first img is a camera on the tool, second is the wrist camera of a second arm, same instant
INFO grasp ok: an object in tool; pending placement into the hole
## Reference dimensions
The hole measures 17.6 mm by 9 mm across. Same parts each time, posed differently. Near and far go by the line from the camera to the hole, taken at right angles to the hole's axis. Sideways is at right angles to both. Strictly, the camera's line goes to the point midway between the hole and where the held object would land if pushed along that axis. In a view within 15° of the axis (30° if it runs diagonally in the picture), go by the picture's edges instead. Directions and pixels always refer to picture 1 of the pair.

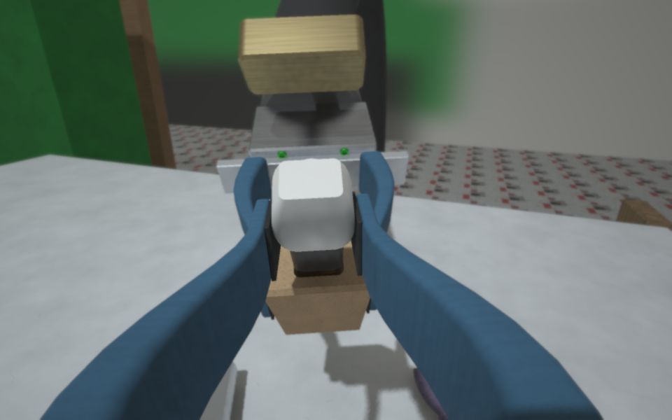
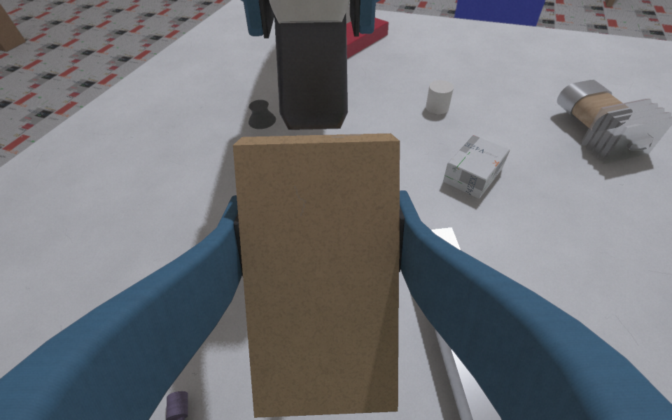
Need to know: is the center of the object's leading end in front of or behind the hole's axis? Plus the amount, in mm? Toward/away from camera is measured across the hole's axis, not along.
0.0 mm

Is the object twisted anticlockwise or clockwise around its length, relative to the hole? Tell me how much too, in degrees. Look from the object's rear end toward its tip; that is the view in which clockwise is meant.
0°

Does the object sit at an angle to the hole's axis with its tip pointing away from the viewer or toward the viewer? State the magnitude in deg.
0°

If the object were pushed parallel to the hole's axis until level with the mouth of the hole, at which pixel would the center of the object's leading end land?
(318, 264)

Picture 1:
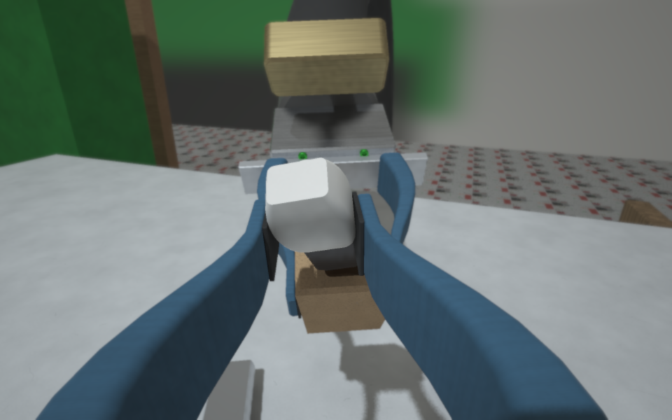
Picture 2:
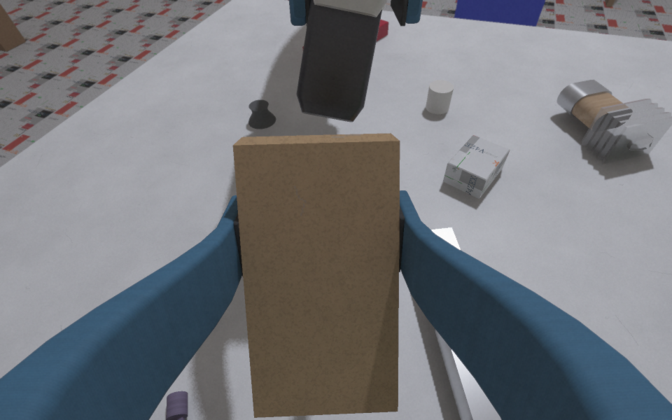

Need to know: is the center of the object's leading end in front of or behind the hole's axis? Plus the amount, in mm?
In front, 0.6 mm

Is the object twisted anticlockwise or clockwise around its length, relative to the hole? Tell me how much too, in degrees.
0°

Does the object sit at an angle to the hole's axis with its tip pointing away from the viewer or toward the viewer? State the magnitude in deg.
Away, 2°

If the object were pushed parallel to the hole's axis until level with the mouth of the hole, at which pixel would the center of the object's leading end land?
(339, 264)

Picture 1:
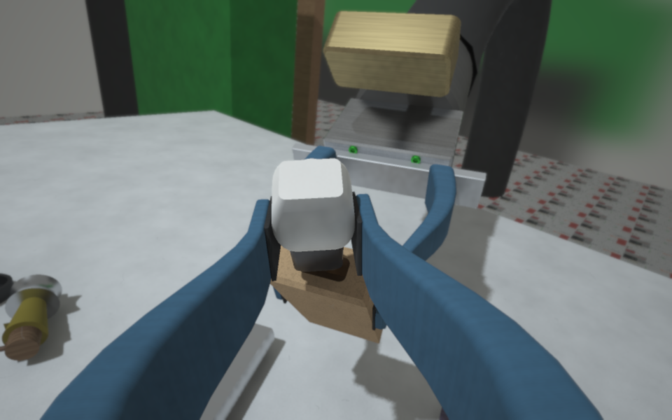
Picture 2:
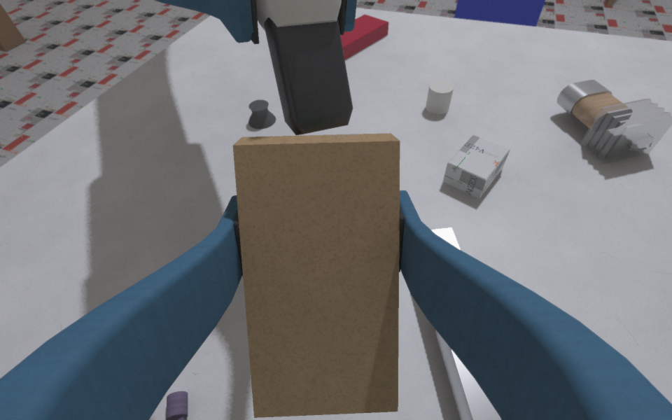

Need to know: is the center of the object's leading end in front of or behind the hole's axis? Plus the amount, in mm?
Behind, 1.3 mm

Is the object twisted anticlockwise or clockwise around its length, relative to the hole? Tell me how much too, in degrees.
Anticlockwise, 22°

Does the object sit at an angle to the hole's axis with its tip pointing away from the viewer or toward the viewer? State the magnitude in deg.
Away, 5°

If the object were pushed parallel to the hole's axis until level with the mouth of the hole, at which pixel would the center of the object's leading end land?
(319, 263)

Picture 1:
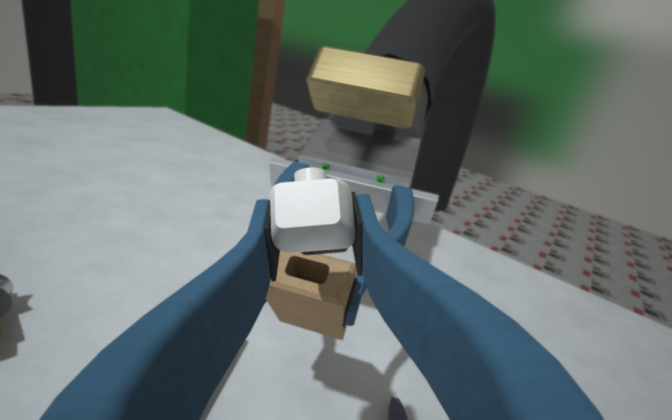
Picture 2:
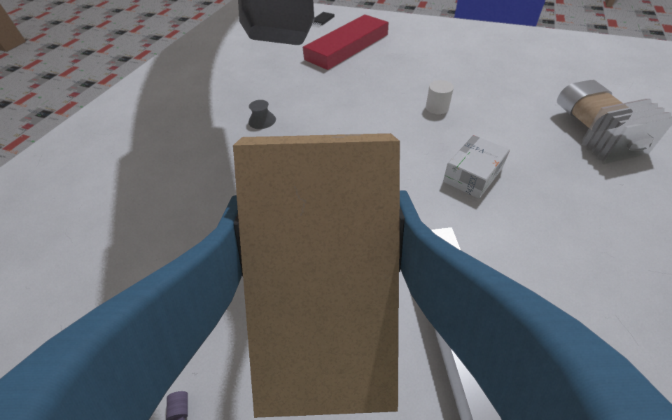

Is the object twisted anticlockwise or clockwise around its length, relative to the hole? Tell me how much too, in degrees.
Anticlockwise, 20°

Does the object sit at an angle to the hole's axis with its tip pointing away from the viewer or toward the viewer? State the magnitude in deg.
Away, 14°

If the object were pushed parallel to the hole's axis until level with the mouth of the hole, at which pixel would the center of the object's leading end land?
(326, 267)

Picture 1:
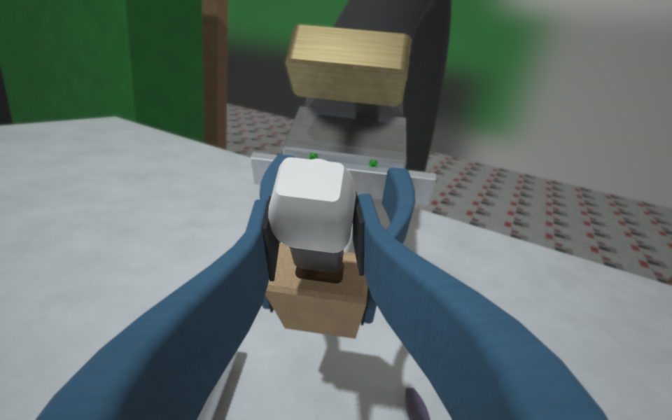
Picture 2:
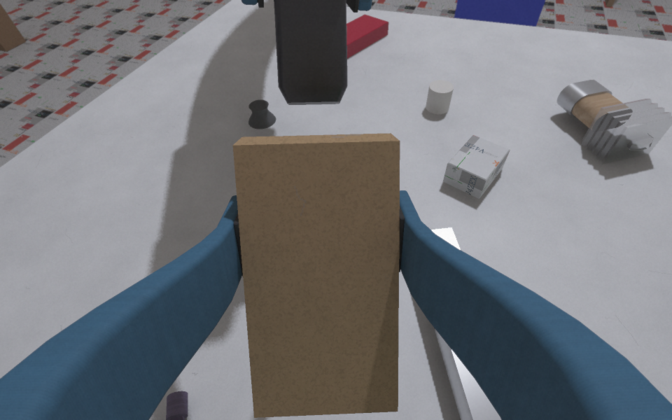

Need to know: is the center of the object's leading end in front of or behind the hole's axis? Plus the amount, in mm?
In front, 0.1 mm

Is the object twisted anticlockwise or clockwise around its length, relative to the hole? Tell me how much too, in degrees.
0°

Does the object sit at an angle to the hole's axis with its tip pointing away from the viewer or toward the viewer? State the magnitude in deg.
0°

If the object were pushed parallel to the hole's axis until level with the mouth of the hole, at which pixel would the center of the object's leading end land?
(319, 269)
